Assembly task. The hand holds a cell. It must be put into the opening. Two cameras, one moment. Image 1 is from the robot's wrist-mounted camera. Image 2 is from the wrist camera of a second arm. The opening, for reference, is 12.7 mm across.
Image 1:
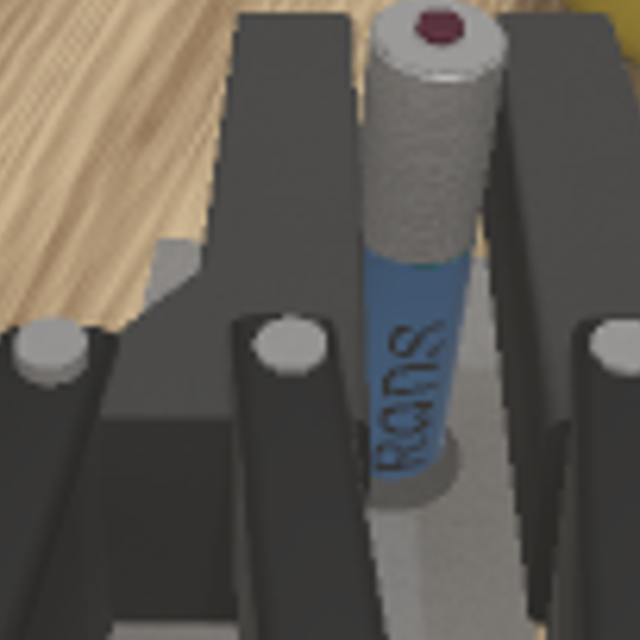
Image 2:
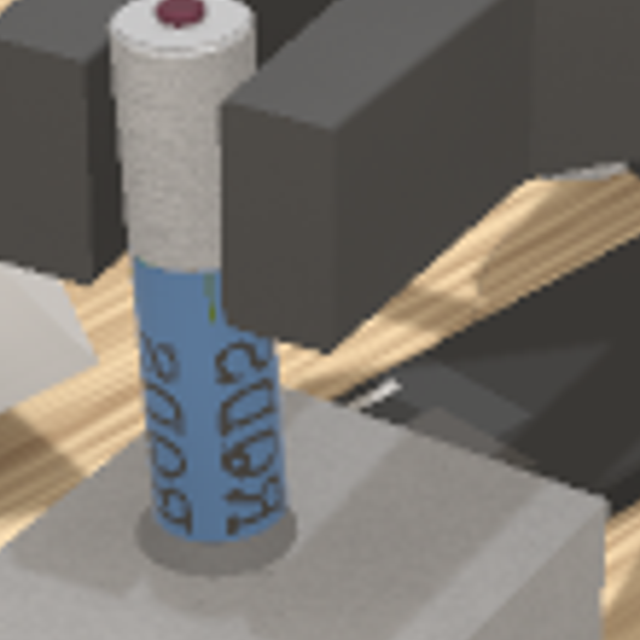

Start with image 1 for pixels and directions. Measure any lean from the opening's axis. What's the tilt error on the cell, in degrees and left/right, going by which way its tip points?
4° left
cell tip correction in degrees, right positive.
4
